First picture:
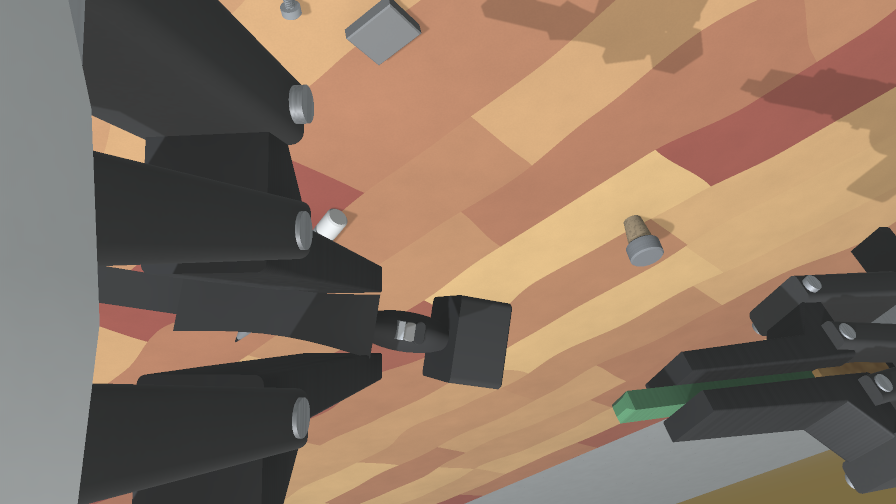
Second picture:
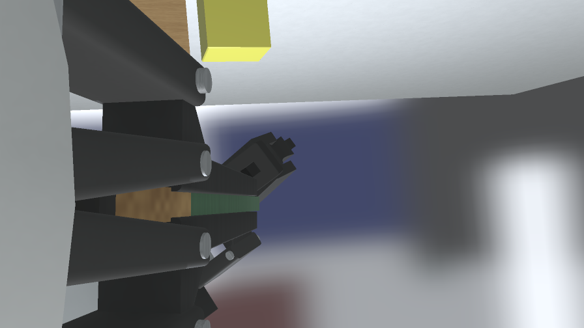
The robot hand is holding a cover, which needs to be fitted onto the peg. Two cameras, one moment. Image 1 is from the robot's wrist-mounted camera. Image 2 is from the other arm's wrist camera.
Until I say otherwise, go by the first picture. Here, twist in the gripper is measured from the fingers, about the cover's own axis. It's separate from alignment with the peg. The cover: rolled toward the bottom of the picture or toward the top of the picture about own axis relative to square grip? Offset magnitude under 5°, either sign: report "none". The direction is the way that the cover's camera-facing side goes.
none
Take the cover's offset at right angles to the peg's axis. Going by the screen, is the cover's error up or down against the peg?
The error is up on the screen.
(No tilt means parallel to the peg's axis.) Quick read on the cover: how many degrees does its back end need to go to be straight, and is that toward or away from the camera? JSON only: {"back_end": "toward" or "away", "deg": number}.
{"back_end": "toward", "deg": 6}
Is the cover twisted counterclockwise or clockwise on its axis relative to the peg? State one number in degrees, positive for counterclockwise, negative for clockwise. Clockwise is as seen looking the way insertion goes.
-35
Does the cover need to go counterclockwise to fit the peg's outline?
Yes
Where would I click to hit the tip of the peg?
(619, 407)
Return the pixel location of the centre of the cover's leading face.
(489, 344)
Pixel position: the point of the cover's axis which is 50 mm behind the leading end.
(224, 303)
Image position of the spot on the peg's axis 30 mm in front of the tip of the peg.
(496, 422)
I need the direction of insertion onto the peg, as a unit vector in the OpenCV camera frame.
[0.90, 0.00, 0.45]
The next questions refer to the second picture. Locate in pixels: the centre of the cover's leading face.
(250, 171)
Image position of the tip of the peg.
(250, 203)
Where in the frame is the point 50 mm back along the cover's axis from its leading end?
(274, 154)
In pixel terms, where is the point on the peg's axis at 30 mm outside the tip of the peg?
(269, 203)
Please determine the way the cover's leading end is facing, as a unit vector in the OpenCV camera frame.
[-0.15, 0.15, -0.98]
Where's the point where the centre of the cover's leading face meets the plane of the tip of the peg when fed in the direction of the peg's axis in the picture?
(227, 164)
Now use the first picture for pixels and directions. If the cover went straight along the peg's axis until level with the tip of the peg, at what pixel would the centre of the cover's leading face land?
(613, 336)
